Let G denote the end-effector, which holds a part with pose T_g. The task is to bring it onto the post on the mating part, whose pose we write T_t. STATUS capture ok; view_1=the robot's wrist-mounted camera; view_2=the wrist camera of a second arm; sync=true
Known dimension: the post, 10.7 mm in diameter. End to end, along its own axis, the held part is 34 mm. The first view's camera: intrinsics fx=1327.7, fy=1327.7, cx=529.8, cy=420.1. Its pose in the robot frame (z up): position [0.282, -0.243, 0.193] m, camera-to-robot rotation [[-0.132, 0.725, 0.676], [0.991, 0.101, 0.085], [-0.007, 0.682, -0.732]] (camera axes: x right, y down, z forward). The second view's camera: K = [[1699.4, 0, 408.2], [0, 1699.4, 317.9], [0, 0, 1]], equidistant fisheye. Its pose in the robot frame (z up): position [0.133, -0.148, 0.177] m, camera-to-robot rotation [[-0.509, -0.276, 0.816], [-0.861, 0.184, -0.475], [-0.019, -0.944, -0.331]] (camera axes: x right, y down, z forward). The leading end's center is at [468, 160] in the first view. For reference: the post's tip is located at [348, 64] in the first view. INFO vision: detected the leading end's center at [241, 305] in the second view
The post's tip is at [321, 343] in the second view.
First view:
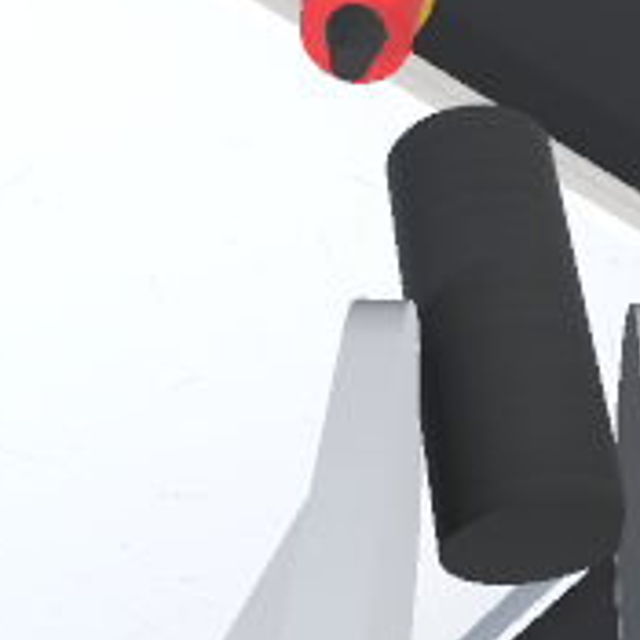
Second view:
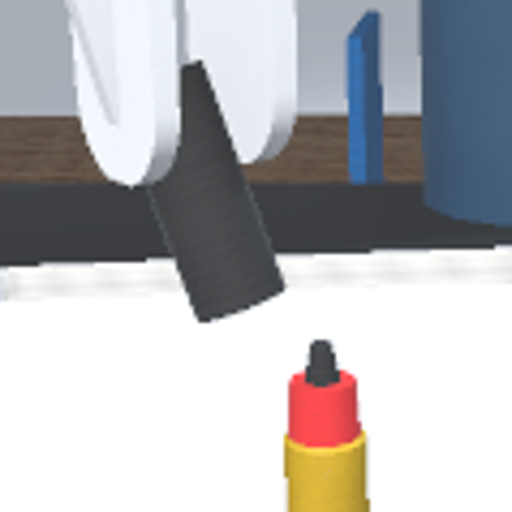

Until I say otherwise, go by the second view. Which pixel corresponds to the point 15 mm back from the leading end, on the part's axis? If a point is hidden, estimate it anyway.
[204, 205]

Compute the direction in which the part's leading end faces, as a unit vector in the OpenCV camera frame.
[0.33, 0.93, 0.18]

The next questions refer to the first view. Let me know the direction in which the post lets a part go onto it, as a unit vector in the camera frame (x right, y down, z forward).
[0.01, -0.68, 0.73]

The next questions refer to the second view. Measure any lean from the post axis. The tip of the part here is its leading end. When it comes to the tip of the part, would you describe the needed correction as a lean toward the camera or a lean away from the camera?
Away

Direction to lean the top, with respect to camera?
Toward the camera.

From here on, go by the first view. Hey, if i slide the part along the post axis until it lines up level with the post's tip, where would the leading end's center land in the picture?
[472, 116]

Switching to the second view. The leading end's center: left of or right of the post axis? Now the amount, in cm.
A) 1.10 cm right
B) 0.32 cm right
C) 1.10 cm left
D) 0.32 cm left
C

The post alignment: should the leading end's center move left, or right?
right

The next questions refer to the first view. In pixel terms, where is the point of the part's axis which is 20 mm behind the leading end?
[505, 369]

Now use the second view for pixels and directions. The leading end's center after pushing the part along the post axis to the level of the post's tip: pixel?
[244, 350]

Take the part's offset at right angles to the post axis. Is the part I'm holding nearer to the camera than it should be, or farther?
It's nearer than it should be.

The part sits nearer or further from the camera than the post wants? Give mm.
Nearer, 1.5 mm.

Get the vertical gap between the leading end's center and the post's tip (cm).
0.69

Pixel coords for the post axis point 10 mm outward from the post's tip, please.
[318, 277]

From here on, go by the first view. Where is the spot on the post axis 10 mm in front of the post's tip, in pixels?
[334, 128]
